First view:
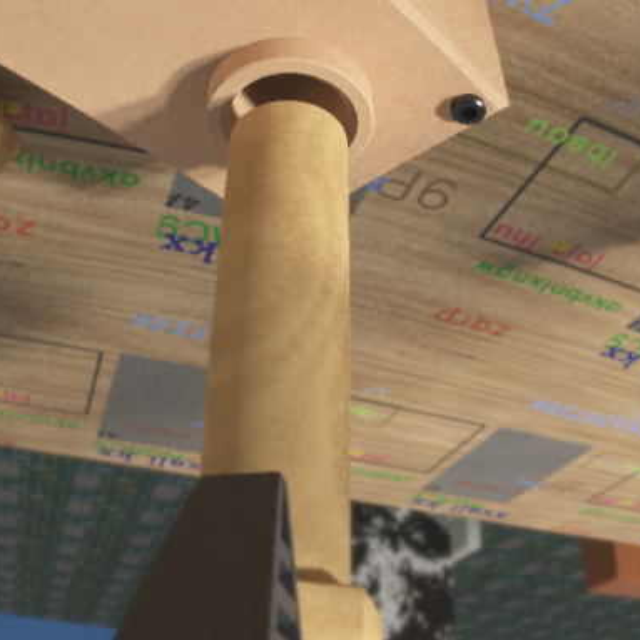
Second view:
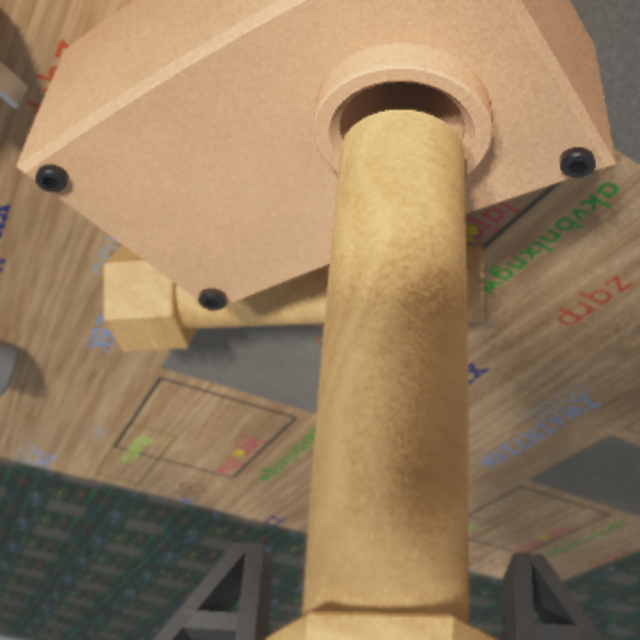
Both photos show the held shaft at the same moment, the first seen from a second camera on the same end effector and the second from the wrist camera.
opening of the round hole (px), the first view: (288, 124)
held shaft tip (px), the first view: (288, 143)
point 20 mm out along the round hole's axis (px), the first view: (285, 209)
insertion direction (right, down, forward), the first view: [0.03, -0.92, 0.38]
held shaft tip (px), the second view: (402, 155)
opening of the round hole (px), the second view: (402, 135)
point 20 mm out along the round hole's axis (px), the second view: (398, 226)
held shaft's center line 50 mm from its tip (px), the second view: (392, 433)
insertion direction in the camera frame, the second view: [0.03, -0.92, 0.38]
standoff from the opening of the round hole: 4.7 mm
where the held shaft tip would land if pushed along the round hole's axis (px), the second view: (403, 135)
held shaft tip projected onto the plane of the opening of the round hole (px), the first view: (289, 124)
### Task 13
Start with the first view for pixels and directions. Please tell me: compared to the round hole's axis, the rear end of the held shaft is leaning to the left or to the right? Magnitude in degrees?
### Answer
0°
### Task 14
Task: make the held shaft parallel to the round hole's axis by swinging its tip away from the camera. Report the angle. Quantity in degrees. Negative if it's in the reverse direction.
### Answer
0
